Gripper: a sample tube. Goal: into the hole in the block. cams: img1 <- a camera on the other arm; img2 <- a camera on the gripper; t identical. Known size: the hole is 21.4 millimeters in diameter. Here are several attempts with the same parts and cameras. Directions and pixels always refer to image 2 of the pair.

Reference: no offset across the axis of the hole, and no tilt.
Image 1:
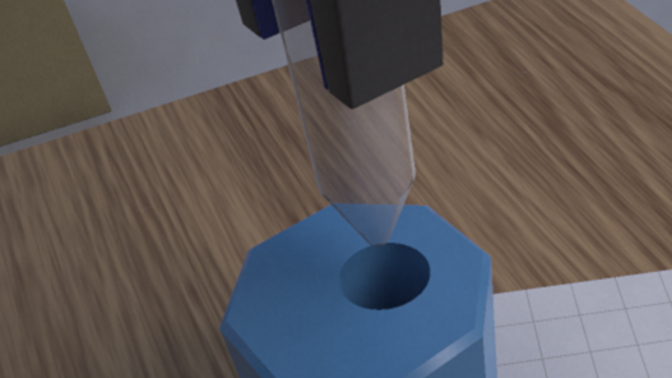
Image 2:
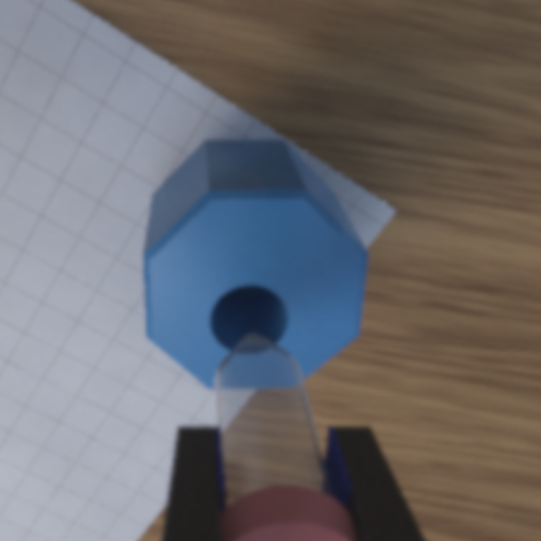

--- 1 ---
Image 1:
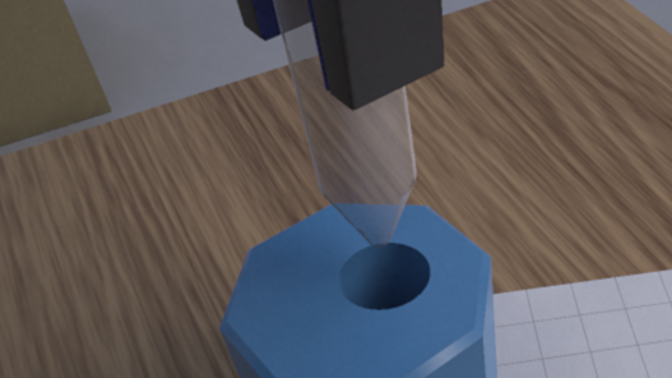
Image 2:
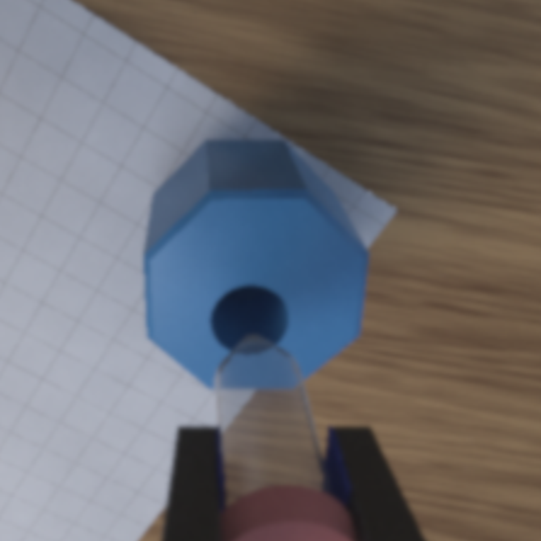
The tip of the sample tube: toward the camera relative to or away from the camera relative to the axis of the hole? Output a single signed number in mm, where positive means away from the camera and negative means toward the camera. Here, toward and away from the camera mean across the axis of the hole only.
+0.3
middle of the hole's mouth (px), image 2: [249, 320]

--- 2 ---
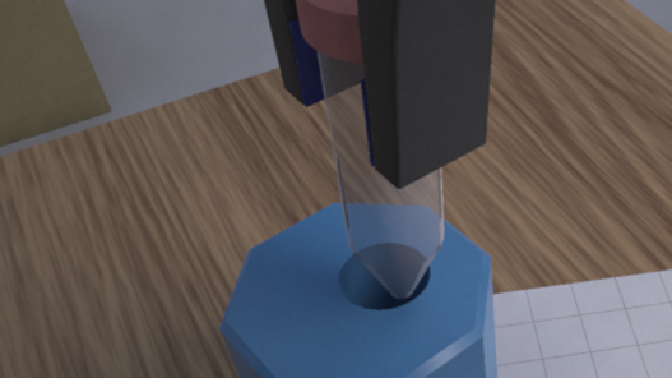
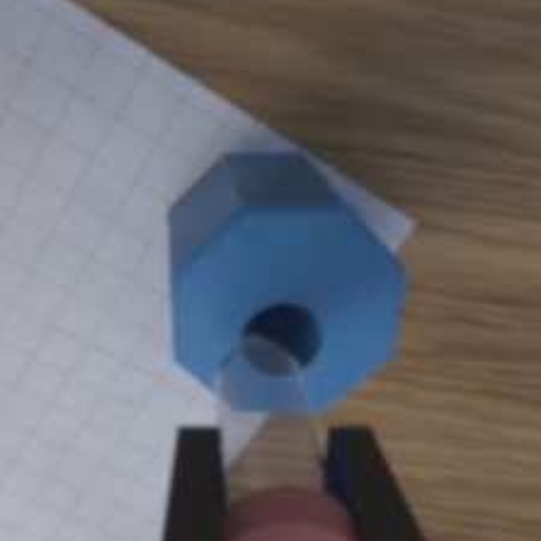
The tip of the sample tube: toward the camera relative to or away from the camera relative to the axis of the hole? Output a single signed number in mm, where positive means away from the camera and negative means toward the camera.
-3.0
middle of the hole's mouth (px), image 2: [281, 340]
